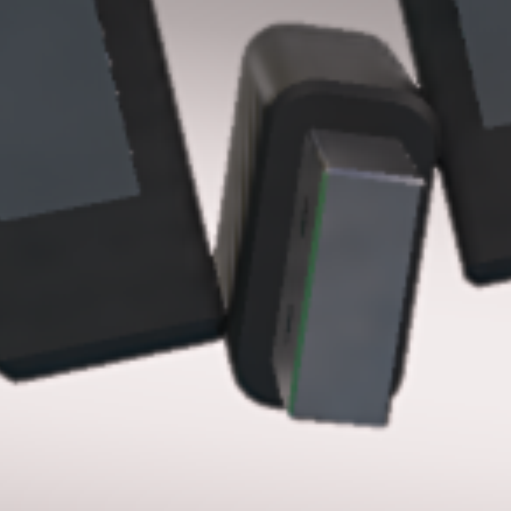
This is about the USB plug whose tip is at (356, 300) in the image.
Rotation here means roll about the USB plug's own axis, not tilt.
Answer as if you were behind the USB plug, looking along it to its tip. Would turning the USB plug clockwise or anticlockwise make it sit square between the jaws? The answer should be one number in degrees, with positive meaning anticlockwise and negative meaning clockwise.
-20

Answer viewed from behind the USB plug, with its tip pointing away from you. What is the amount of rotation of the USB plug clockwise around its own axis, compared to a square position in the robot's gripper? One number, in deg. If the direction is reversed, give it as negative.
-20

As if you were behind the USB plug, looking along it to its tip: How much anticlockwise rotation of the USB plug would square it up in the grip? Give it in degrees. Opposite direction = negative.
-20

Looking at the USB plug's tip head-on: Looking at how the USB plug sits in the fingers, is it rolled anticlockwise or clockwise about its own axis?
Clockwise
